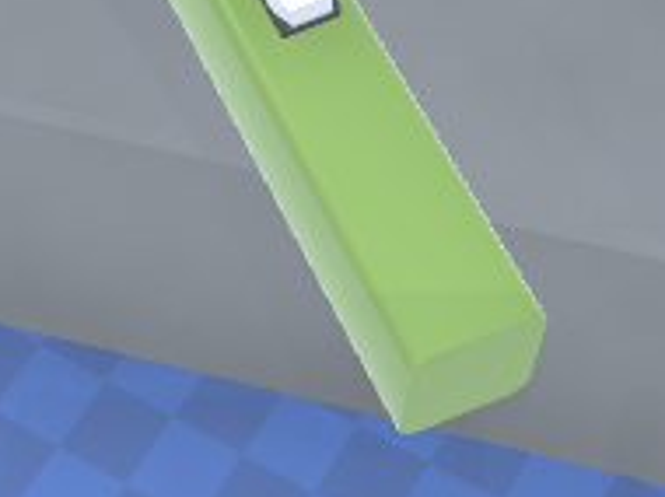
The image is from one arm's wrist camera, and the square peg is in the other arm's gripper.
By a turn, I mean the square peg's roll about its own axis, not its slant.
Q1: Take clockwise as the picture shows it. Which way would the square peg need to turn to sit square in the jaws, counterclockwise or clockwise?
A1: Counterclockwise
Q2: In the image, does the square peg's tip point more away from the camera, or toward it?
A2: Toward
